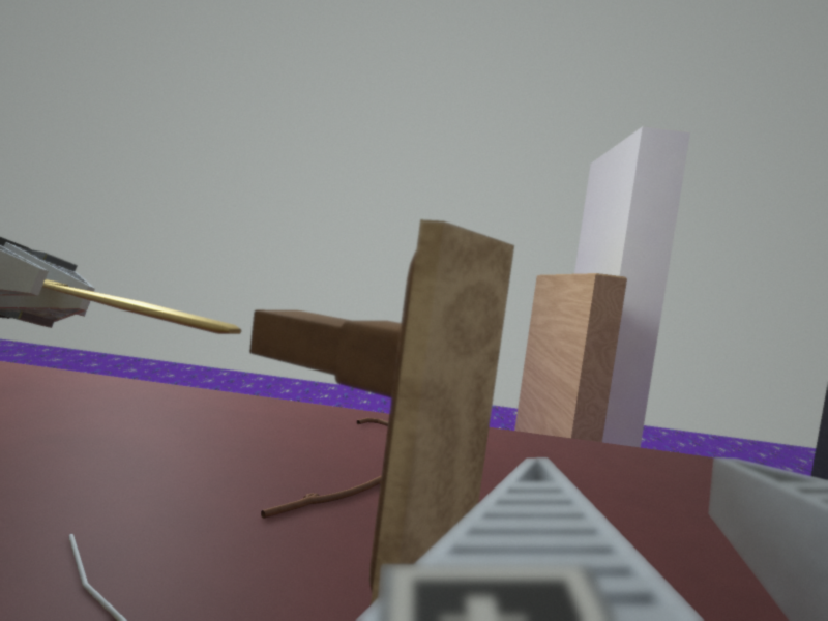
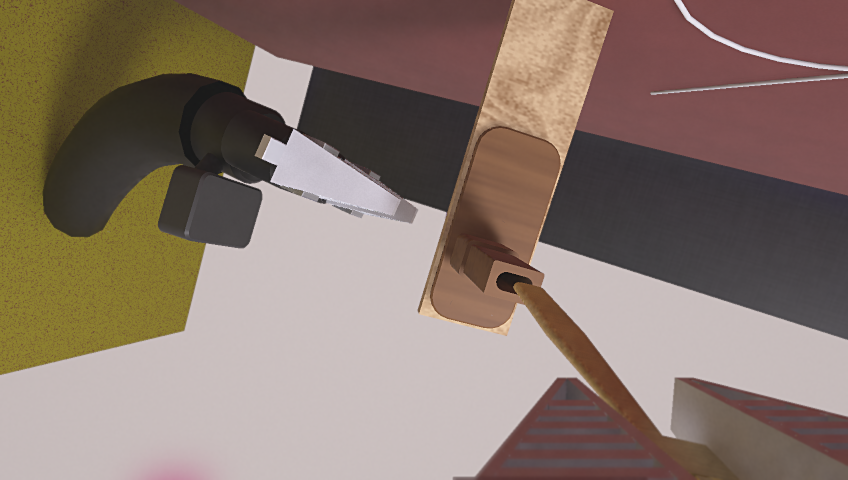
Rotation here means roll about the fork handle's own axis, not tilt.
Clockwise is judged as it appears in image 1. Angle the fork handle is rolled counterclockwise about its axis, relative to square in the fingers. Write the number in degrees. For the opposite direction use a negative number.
13

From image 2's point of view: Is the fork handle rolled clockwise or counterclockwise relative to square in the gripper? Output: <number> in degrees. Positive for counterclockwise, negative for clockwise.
-13
